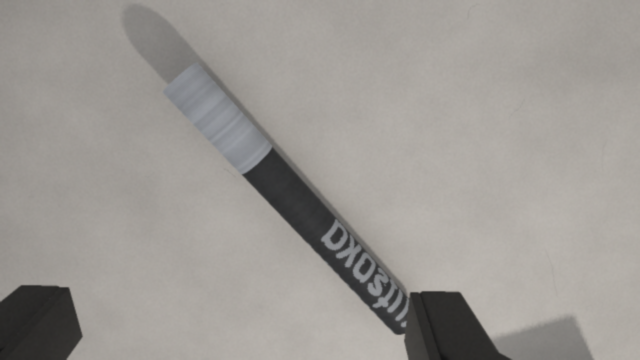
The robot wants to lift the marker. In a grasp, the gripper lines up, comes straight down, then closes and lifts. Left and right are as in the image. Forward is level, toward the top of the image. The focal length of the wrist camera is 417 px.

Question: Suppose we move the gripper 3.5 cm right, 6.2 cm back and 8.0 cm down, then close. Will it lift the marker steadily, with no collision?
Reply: Yes

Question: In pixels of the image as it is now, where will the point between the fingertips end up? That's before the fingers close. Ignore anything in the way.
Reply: [361, 299]

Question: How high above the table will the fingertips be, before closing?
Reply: 0.6 cm

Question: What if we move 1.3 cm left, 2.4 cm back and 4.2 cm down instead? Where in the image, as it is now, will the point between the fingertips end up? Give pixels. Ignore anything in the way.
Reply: [230, 282]

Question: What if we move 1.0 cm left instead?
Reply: [197, 313]
